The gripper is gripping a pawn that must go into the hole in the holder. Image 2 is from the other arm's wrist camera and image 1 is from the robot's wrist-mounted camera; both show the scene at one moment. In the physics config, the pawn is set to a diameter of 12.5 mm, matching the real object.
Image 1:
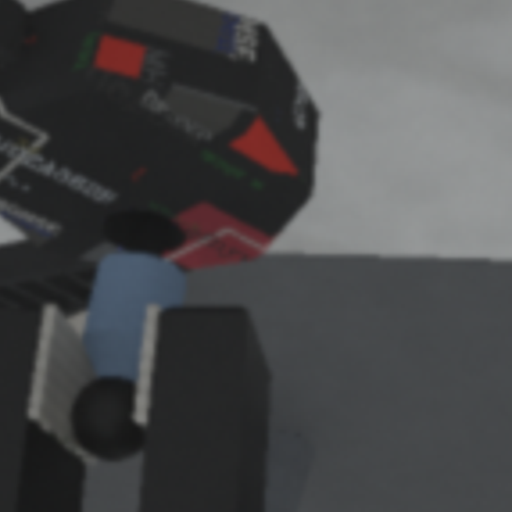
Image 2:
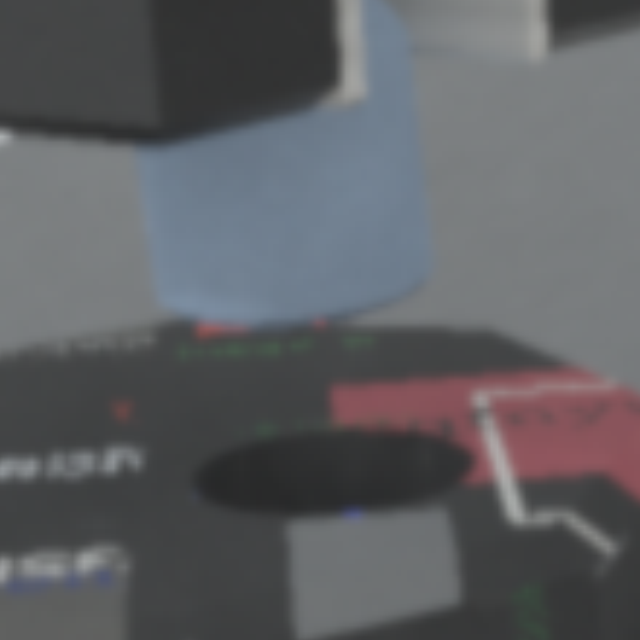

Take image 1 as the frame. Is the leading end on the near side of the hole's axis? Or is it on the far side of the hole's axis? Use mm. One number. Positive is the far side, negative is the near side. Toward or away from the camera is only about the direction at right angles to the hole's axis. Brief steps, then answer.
Image 1: leading end at x=143, y=271, hole at x=143, y=233
Image 2: leading end at x=297, y=288, hole at x=335, y=469
Let g be the gap along the axis, d the offset away from image 1's camera, and s the offset to the right in image 1
s ≈ 0.9 mm
In image 1 it looks 5.2 mm out along the axis: 0.88 g + 0.47 d = 5.2
In image 2 it looks 8.4 mm out along the axis: 0.95 g - 0.26 d + 0.16 s = 8.4
Solving: g = 7.7 mm, d = -3.4 mm
Answer: -3.4
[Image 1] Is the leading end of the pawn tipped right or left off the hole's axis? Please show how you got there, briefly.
Leading end at x=143, y=271
20 mm back along its center line: x=114, y=409
If it were straight, that would be at x=123, y=410
The difference has a component of 9.1 px left
At about 7.65 px/mm, that's 9.1 / 7.65 = 1.2 mm
Its back end leans asin(1.2 / 20) = 3° that way, so its leading end points right
Answer: Right
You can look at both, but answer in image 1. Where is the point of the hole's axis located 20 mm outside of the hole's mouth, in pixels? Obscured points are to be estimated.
x=123, y=362
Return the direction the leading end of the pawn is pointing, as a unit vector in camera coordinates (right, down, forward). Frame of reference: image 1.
[0.09, -0.92, 0.37]
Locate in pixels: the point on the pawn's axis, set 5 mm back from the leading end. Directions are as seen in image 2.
x=283, y=182
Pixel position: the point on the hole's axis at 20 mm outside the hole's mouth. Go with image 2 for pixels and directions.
x=299, y=30
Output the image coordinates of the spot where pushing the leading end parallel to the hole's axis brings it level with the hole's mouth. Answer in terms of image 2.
x=311, y=450
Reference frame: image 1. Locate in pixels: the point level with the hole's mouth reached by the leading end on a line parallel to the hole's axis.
x=151, y=223
